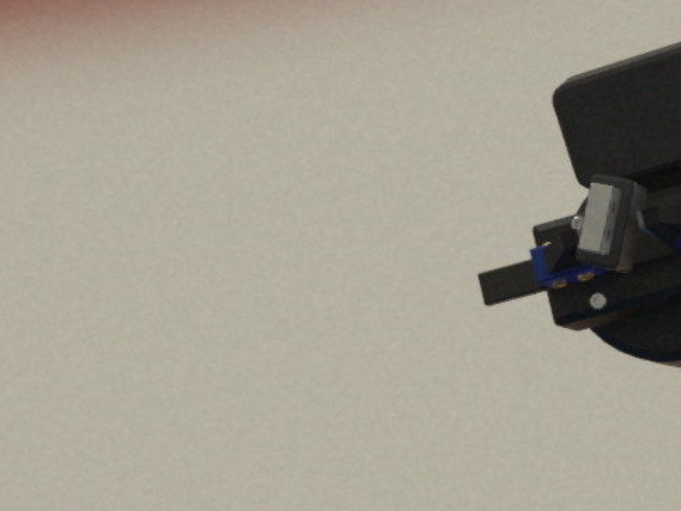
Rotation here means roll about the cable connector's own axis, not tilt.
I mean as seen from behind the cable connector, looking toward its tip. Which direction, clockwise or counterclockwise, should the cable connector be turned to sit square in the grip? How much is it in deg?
26 deg clockwise
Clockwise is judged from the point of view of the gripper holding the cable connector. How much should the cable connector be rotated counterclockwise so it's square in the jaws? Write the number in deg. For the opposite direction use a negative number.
-26
